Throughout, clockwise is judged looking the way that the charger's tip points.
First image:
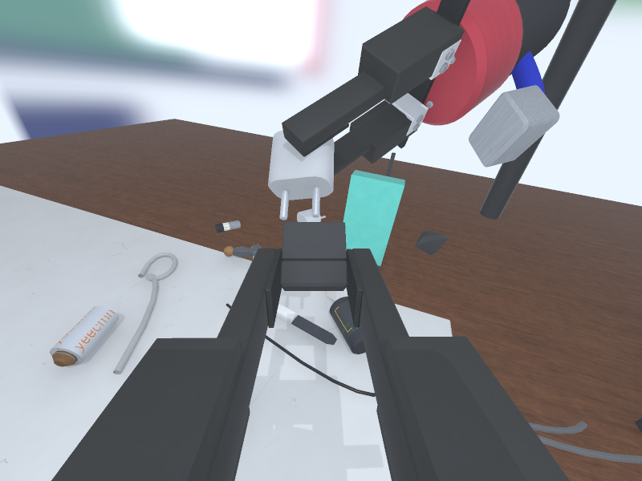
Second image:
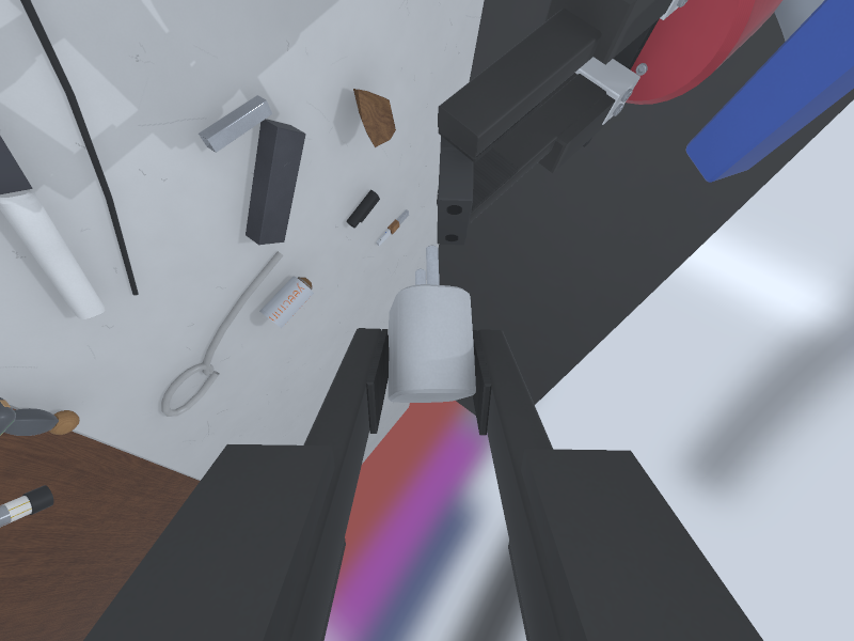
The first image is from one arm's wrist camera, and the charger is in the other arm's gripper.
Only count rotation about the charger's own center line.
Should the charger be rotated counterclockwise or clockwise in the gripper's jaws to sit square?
counterclockwise
